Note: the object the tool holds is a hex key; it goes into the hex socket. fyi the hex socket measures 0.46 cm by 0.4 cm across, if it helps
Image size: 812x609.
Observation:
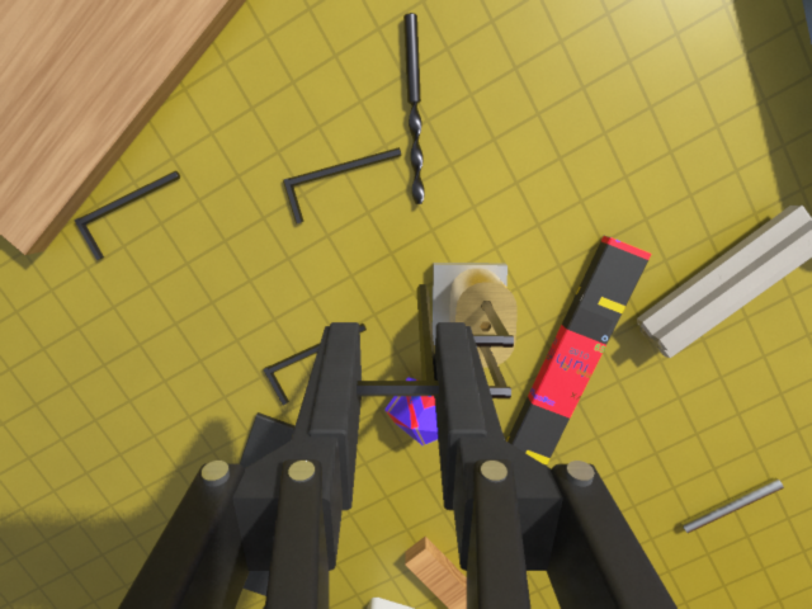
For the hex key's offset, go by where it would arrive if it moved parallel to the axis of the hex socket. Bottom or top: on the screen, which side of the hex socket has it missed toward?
top
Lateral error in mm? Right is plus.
-24.8 mm
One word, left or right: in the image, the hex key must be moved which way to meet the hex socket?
right
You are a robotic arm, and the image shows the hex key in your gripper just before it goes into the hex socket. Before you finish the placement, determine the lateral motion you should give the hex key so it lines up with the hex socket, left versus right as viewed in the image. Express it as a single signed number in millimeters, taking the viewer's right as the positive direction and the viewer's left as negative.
+24.8 mm
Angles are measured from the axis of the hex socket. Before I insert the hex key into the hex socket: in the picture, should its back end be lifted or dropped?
Lifted
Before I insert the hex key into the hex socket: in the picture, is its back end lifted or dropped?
Dropped
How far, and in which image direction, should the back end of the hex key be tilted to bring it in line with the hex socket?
1.6° to the left
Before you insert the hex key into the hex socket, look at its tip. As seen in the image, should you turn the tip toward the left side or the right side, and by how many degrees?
The right side, 1.6 degrees
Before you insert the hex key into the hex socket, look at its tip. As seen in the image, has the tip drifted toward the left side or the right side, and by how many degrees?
The left side, 1.6 degrees
